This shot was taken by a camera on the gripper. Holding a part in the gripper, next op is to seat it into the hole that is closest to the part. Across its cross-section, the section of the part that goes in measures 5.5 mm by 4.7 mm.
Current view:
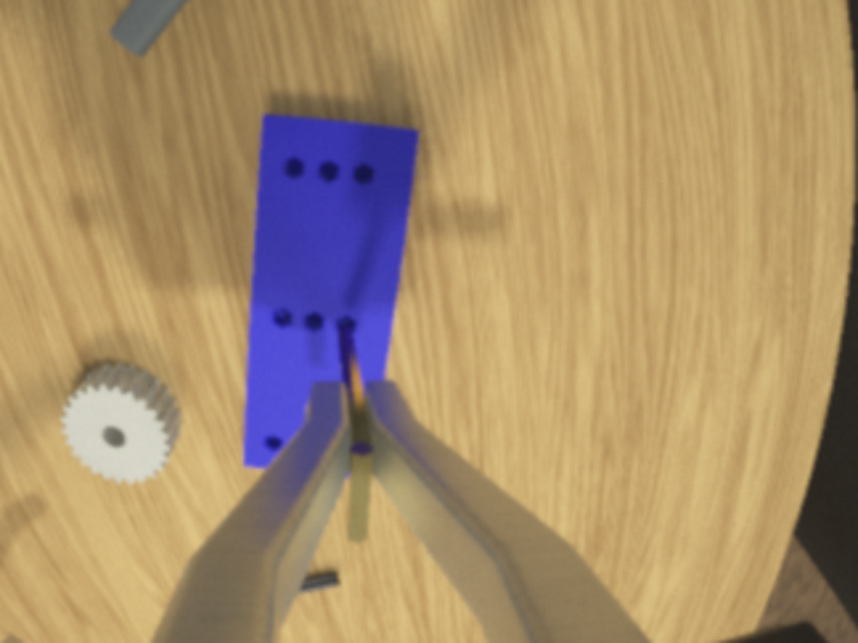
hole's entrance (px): [346, 325]
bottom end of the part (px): [344, 333]
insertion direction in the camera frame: [0.09, -0.38, 0.92]
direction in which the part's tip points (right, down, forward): [0.00, -0.39, 0.92]
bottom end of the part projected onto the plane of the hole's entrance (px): [345, 323]
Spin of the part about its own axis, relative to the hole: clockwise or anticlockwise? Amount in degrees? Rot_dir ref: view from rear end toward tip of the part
Can't tell exactly from this view: somewhere between 4° clockwise and 36° anticlockwise. A closer look or another angle would help.
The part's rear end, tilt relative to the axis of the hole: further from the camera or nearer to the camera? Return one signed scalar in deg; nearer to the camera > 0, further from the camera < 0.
0
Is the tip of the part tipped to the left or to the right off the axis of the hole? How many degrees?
5° left
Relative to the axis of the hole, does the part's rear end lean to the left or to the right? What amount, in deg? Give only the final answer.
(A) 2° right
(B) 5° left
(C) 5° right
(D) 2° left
C
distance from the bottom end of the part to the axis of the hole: 0.7 mm
